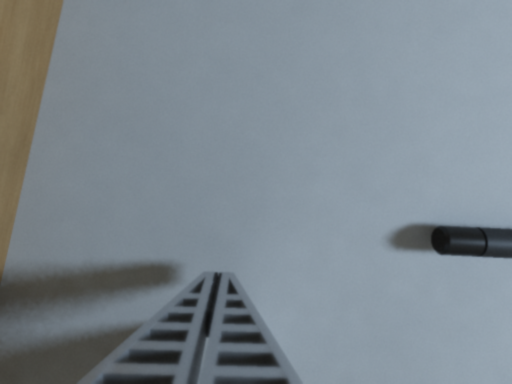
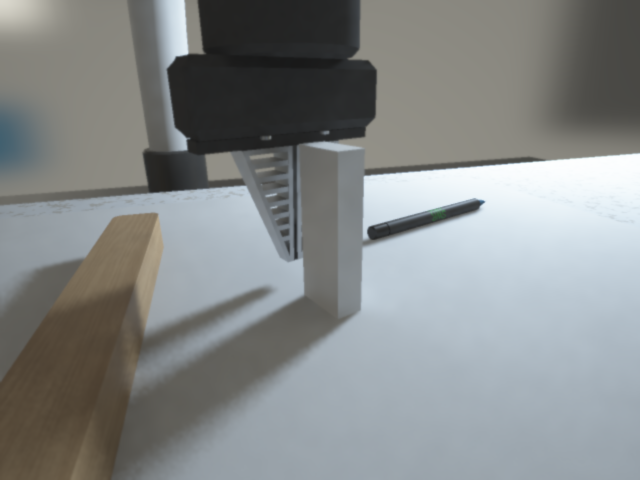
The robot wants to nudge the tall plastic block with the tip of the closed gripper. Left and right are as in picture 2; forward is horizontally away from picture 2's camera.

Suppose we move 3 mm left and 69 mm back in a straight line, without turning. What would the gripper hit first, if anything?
The tall plastic block
